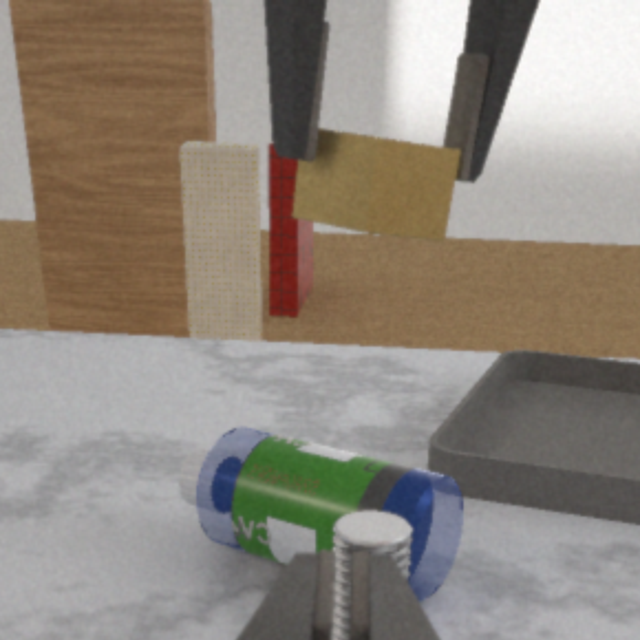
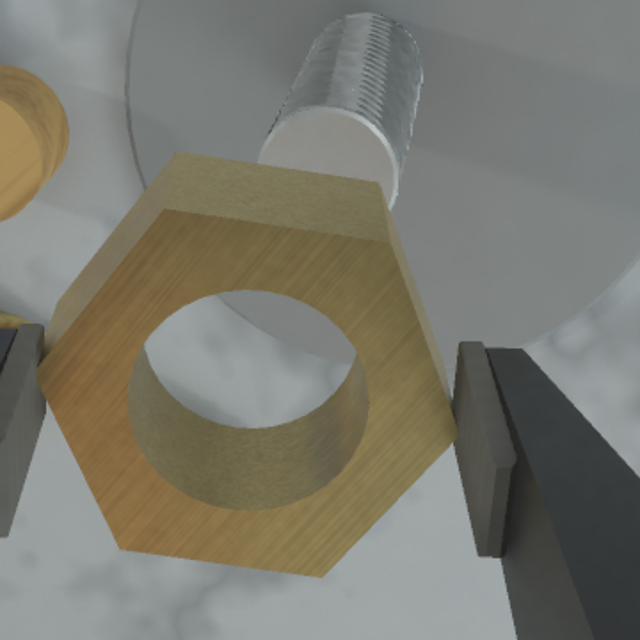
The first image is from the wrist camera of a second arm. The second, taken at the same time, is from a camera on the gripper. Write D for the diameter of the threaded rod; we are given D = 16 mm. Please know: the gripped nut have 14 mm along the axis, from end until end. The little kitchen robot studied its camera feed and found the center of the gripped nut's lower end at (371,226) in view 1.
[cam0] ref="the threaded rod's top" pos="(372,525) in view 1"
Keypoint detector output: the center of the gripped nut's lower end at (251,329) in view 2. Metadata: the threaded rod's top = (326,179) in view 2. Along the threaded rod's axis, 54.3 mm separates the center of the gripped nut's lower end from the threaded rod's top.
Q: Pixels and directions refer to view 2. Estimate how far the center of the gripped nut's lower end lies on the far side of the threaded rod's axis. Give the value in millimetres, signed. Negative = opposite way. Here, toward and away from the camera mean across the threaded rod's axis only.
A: -4
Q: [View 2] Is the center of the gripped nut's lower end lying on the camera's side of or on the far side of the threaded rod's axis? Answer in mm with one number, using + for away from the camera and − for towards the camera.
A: -4
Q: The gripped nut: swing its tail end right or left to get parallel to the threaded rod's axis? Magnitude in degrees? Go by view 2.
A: Left, 7°
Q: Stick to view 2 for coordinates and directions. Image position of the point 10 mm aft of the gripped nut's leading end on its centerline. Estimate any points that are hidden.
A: (248,383)
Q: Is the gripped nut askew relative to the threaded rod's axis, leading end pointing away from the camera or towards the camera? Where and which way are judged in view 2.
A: Away
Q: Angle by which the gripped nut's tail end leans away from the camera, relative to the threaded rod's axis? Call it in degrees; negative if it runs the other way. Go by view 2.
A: -3
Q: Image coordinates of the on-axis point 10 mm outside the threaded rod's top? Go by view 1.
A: (375,478)
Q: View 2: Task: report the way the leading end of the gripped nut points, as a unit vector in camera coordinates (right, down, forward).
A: [0.02, -0.48, 0.88]
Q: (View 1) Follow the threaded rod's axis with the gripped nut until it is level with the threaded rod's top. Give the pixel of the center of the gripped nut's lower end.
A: (359,517)
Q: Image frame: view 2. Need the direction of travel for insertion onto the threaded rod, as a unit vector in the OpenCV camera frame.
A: [0.16, -0.48, 0.86]
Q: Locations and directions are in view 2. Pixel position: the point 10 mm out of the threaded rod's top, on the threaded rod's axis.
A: (315,208)
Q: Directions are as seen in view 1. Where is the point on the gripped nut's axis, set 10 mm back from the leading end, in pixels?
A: (380,162)
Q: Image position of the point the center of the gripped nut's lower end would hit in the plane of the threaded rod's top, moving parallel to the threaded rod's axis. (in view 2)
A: (326,137)
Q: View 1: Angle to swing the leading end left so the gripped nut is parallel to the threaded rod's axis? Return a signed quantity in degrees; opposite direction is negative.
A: -6
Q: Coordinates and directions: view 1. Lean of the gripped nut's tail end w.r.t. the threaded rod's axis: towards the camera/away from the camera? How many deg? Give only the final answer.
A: Away, 4°
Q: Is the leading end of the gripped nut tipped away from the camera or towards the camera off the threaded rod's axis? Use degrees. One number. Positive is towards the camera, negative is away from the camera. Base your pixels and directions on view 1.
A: 4
